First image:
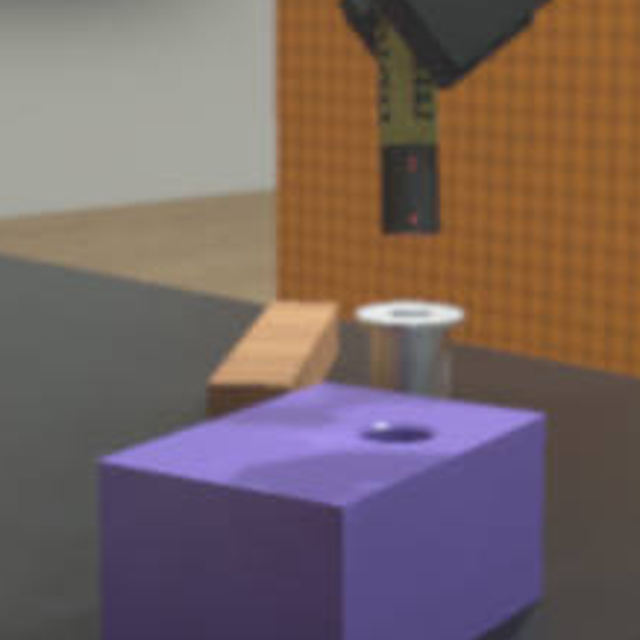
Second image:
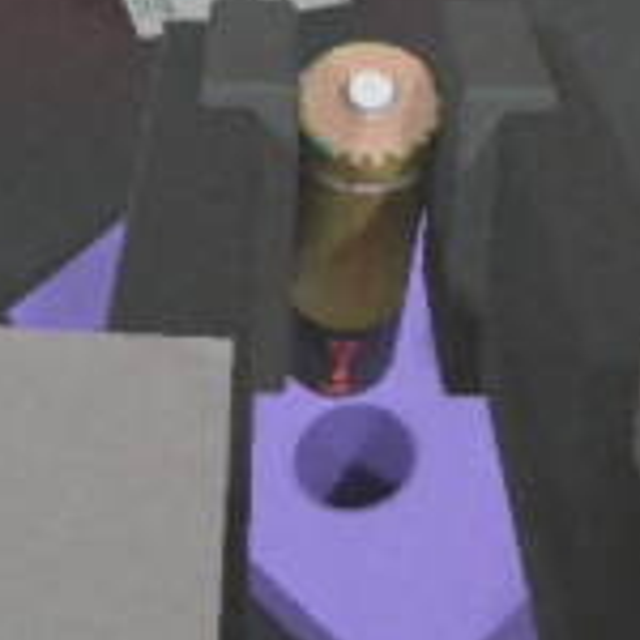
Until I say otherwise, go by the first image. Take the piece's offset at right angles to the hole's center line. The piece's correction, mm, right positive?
-2.4 mm
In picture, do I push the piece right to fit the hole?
No
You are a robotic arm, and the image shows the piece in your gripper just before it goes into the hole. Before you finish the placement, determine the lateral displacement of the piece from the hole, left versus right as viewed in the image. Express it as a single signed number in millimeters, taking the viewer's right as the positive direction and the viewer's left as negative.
+2.4 mm
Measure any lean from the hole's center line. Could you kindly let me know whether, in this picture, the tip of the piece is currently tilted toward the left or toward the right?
The tip is tilted toward the right.
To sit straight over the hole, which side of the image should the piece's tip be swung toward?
Left
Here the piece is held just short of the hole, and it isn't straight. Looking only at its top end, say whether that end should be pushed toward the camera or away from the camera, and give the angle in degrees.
Toward the camera, 12°
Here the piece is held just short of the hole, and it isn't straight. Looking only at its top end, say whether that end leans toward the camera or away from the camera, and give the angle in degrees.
Away from the camera, 12°
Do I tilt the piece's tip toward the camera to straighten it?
No.
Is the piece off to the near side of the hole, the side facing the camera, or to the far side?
far
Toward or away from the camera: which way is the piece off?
Away from the camera
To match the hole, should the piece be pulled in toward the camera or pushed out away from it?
Pulled in
